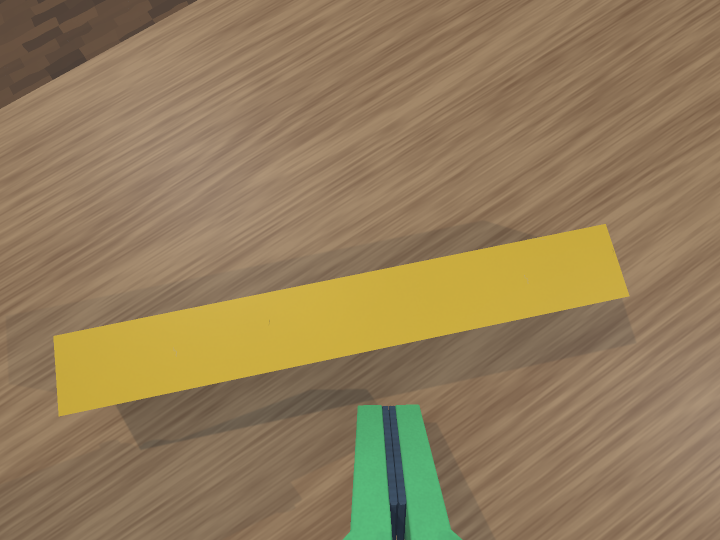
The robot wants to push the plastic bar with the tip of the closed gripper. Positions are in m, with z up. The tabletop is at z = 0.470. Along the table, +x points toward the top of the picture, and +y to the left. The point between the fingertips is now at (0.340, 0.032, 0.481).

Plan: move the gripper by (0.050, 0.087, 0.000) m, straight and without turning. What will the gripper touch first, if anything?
The plastic bar

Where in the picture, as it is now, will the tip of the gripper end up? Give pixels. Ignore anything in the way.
(161, 285)

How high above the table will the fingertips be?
0.011 m
